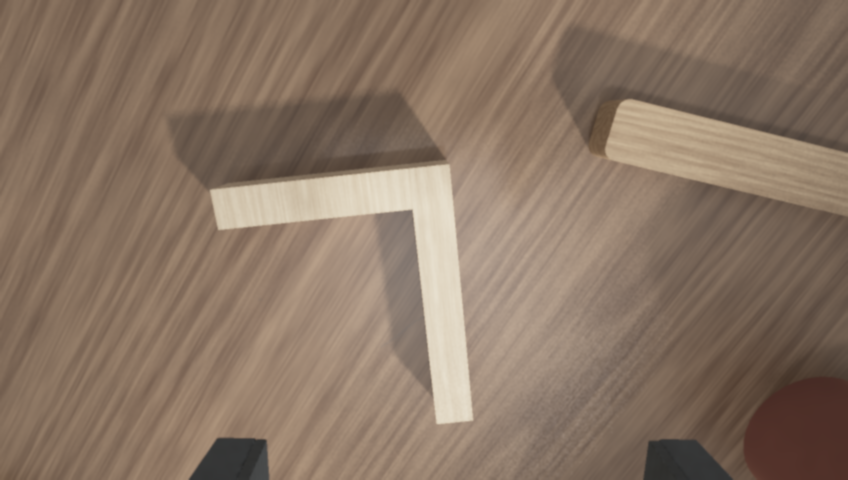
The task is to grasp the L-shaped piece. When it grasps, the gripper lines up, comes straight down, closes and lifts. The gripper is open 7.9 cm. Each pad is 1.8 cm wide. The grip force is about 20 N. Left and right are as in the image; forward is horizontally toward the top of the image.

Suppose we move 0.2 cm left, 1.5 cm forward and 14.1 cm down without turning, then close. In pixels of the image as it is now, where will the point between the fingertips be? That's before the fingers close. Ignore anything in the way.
(430, 243)

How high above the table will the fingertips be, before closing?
1.3 cm

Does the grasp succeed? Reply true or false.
true
